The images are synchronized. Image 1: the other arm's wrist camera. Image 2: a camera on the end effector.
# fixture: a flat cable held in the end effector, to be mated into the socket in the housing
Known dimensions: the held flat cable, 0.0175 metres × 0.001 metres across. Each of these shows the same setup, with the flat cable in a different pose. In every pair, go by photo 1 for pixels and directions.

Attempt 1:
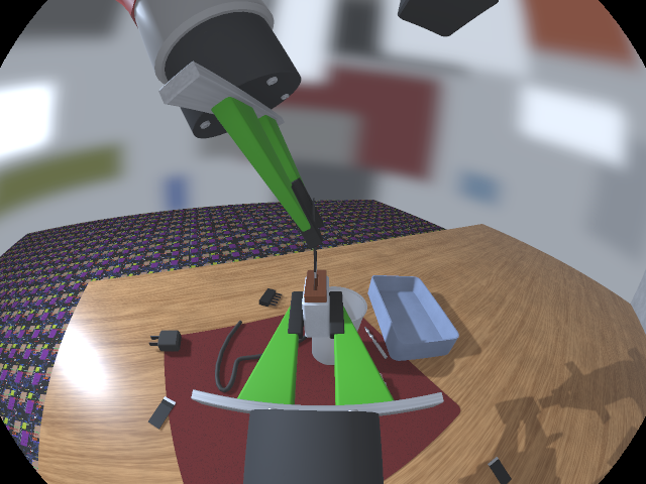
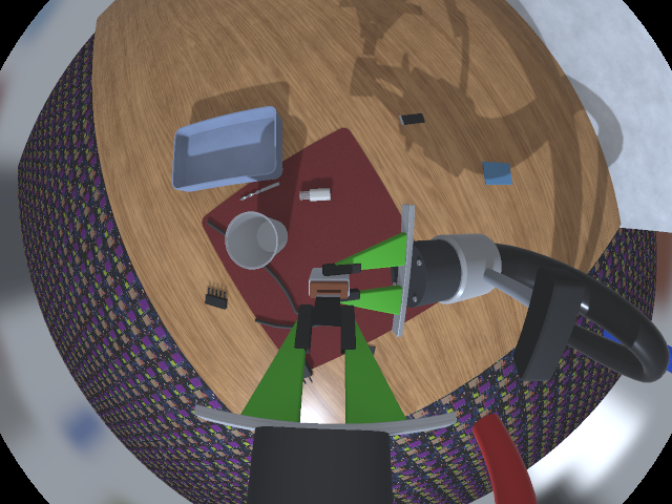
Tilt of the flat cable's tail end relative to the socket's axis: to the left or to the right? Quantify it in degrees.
0°

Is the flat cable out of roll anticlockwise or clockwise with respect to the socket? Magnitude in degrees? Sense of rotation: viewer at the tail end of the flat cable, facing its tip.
0°

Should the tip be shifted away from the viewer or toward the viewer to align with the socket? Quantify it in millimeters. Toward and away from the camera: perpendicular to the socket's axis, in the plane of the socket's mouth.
0 mm

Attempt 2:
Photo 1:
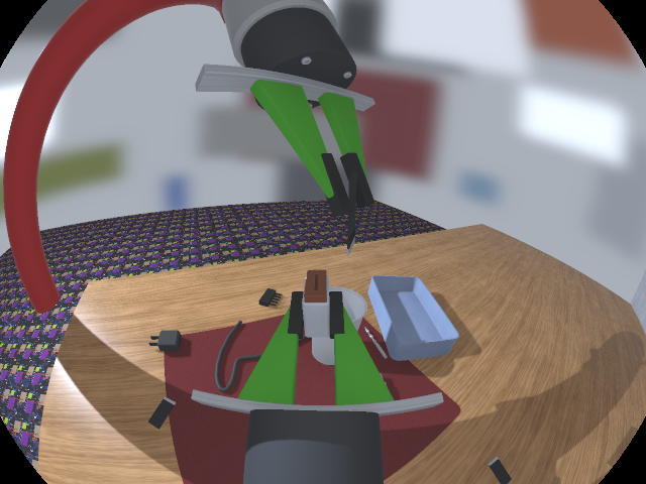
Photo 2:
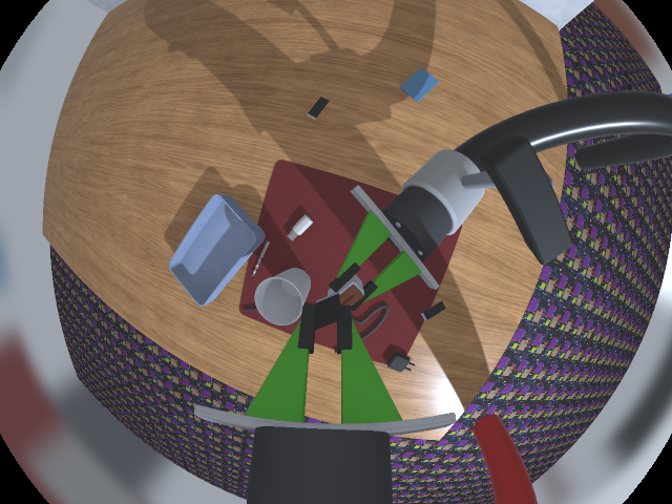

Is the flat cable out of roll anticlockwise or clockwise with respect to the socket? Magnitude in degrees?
clockwise, 18°

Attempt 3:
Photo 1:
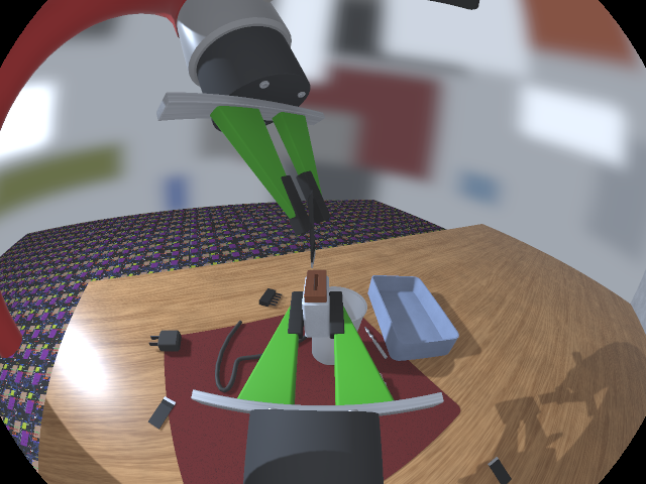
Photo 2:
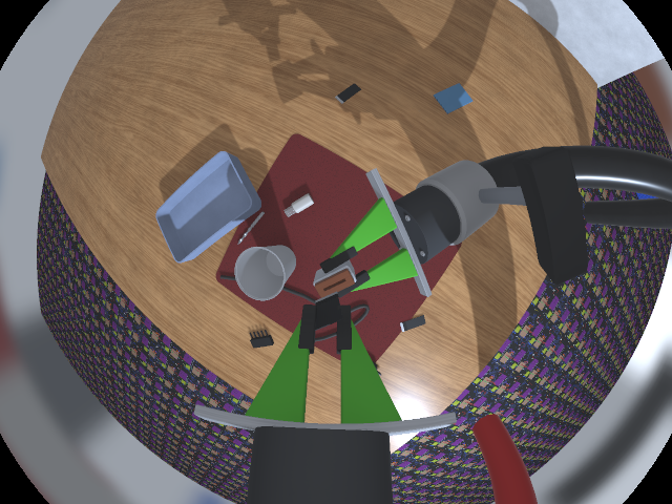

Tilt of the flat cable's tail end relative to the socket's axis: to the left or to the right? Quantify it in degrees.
0°

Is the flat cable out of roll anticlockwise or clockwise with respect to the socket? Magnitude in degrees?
clockwise, 3°

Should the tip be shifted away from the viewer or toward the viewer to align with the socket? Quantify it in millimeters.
toward, 7 mm

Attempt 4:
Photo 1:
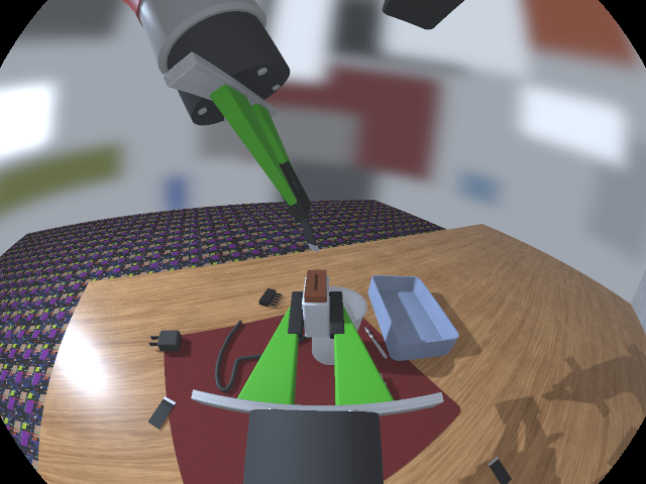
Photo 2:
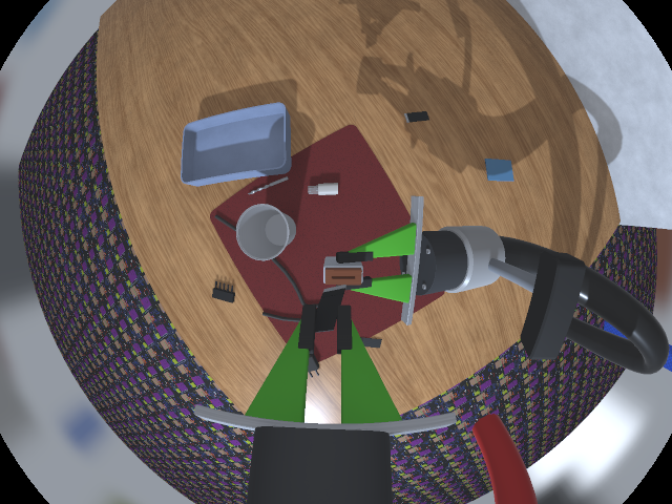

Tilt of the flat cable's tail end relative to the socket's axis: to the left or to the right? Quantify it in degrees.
left, 16°

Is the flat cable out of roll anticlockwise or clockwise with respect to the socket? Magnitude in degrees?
anticlockwise, 22°

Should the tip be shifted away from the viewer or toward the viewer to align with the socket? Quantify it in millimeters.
toward, 6 mm

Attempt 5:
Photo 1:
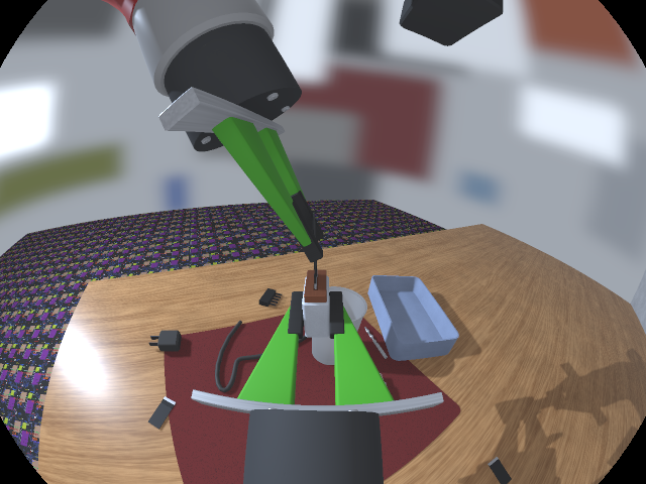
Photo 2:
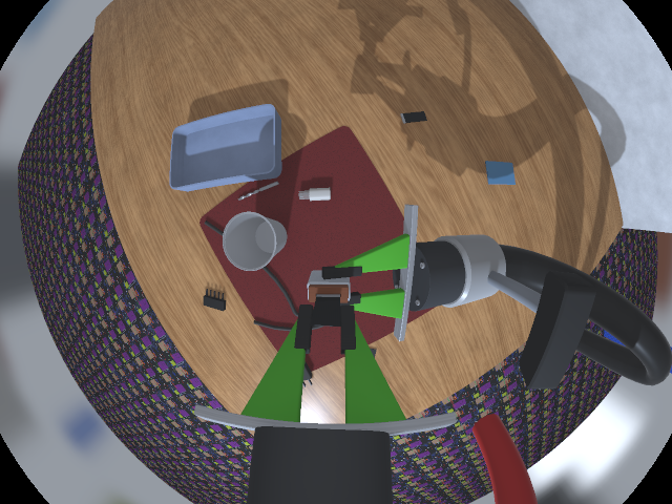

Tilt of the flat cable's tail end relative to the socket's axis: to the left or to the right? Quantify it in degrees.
0°

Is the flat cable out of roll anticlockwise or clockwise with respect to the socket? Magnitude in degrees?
0°

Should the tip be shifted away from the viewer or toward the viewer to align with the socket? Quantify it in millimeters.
0 mm

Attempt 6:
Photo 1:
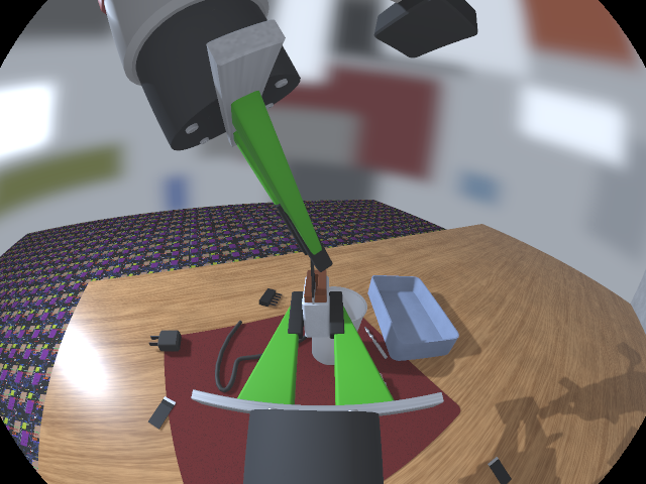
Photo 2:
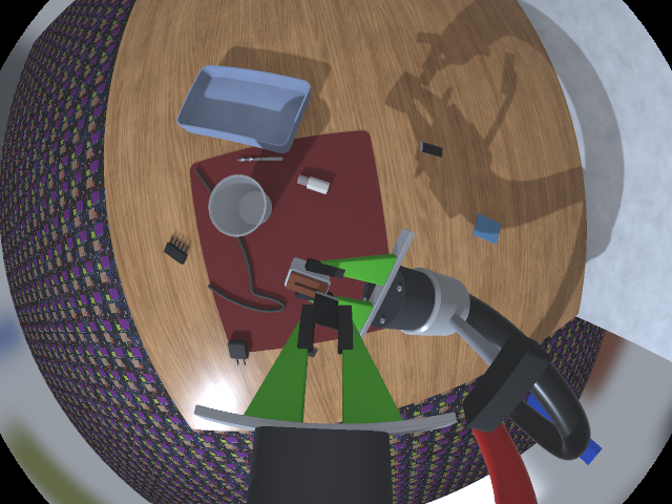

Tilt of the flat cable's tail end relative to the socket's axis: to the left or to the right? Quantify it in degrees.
0°

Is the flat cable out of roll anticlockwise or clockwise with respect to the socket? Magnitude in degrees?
0°

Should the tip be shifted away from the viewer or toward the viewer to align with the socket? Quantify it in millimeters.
away, 16 mm
